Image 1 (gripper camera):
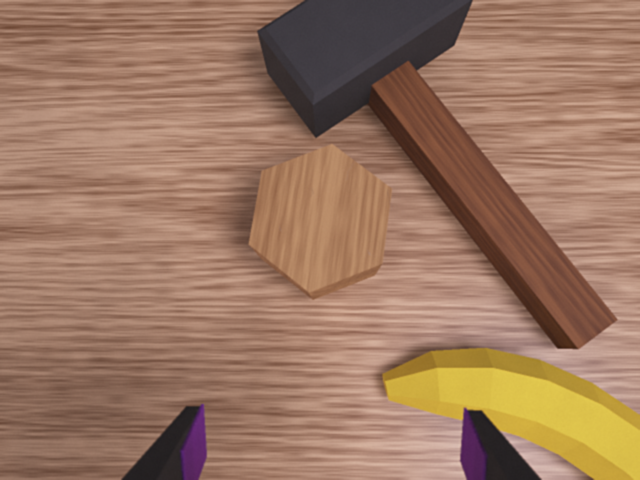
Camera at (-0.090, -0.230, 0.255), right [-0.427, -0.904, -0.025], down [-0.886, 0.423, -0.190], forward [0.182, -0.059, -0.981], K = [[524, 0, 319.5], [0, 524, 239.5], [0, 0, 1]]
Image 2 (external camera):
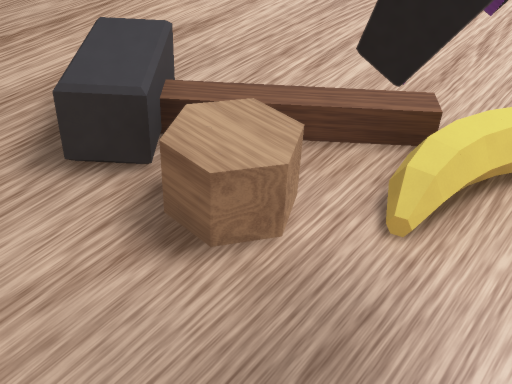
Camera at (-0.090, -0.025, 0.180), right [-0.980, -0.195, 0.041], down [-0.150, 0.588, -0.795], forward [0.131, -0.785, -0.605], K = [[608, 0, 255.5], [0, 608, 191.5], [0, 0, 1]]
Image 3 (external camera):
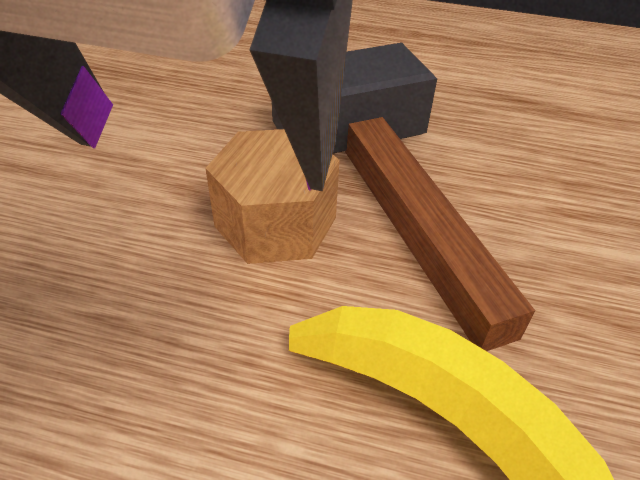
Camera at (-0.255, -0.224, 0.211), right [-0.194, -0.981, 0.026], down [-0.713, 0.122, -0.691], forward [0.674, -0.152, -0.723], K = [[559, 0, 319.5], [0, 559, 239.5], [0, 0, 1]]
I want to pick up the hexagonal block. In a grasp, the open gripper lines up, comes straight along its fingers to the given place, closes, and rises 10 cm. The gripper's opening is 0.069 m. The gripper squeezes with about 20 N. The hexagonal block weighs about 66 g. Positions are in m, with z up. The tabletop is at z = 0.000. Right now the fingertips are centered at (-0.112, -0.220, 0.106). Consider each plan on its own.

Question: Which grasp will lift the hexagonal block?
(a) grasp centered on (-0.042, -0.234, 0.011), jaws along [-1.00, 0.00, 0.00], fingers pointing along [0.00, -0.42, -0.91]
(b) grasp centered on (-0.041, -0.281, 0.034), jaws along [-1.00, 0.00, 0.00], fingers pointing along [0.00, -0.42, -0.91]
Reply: (a)
